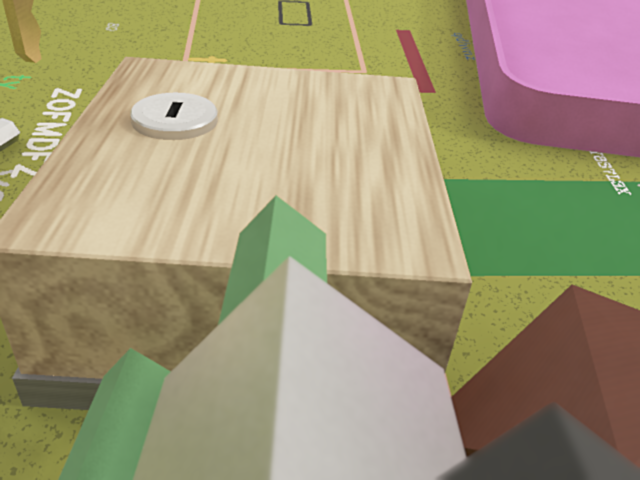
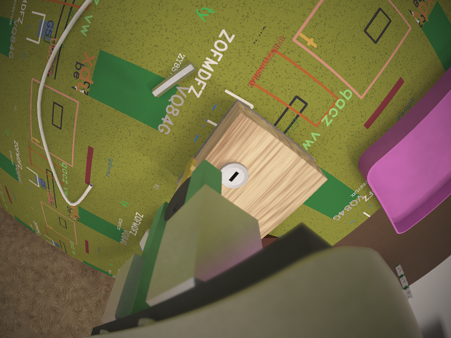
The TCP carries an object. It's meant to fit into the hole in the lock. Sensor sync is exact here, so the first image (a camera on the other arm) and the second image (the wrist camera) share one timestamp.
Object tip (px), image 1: (33, 60)
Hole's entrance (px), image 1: (174, 109)
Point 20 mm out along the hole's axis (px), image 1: (166, 24)
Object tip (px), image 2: (192, 159)
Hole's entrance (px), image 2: (233, 176)
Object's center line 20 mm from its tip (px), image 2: (187, 178)
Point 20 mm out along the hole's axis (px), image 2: (234, 194)
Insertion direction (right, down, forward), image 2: [0.00, -0.51, 0.86]
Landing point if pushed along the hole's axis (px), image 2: (194, 152)
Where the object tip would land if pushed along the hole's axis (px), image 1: (42, 99)
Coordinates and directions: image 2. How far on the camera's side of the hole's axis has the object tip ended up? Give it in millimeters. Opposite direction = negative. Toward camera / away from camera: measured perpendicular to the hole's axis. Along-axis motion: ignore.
15.5
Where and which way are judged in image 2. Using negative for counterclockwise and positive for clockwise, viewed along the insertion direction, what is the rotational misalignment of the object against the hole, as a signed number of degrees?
+6°
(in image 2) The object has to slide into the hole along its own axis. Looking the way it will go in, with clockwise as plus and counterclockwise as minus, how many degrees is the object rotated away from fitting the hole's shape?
+6°
